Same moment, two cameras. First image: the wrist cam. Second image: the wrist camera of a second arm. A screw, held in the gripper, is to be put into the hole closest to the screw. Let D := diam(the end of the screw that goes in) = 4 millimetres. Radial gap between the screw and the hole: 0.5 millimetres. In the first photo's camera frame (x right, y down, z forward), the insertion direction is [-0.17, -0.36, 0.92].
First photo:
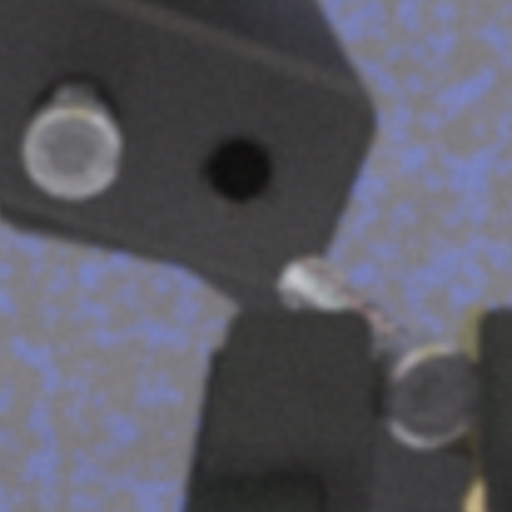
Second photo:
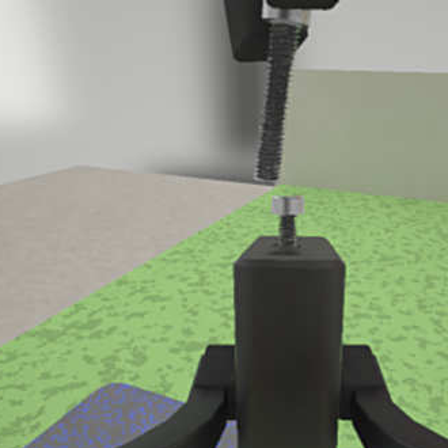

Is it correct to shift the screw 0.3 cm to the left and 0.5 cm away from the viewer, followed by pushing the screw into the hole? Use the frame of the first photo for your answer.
Not yet. That move goes the wrong way. Tilt the screw's rear end 14° to the left, pivoting on its tip. Move the screw 0.3 cm to the left and 0.5 cm toward the viewer. Then slide it straight in.
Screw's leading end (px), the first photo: (307, 284)
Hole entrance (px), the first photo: (240, 174)
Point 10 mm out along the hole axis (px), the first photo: (250, 217)
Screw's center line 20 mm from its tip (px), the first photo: (417, 381)
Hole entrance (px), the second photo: (285, 253)
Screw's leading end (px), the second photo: (266, 180)
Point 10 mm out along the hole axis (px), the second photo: (286, 190)
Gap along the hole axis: 1.1 cm
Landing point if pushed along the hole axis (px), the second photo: (266, 257)
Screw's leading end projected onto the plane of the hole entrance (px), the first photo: (291, 230)
